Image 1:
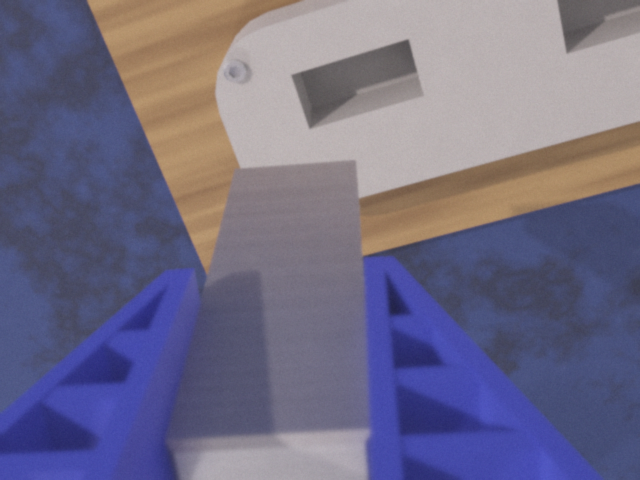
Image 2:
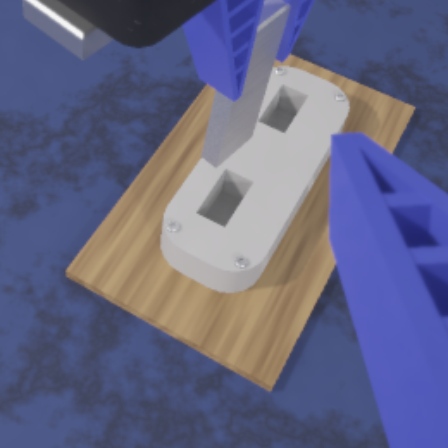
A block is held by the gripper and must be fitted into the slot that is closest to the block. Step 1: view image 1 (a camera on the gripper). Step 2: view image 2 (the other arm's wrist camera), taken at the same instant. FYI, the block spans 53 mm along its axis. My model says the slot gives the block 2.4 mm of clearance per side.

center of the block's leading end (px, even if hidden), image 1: [297, 181]
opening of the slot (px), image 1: [357, 85]
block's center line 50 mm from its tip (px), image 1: [274, 441]
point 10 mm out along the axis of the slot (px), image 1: [358, 102]
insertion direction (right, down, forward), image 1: [0.03, -0.46, 0.89]
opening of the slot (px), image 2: [225, 197]
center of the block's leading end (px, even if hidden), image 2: [226, 148]
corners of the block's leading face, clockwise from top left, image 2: [204, 158], [237, 130], [248, 138], [215, 167]
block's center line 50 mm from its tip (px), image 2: [259, 22]
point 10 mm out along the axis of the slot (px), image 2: [229, 179]
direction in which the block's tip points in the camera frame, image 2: [-0.07, 0.63, 0.78]
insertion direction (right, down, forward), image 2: [-0.04, 0.64, 0.76]
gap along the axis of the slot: 35.6 mm
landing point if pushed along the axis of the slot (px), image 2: [213, 217]
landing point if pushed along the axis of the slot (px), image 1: [308, 101]

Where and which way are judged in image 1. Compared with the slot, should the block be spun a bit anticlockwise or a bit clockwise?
anticlockwise

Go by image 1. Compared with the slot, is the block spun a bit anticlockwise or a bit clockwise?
clockwise

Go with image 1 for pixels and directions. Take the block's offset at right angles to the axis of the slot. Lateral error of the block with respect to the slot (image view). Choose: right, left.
Left

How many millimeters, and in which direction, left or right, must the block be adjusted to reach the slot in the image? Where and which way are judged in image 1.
8.6 mm, right

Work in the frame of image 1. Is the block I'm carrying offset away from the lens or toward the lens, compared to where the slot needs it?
It's offset away from the lens.

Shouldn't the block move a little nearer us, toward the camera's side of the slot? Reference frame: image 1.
Yes

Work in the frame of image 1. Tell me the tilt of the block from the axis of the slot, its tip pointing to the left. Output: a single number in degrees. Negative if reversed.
0.9

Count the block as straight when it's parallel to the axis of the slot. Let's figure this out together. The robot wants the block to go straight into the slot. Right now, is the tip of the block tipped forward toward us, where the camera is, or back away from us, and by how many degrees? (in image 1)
Forward toward us, 2.2 degrees.
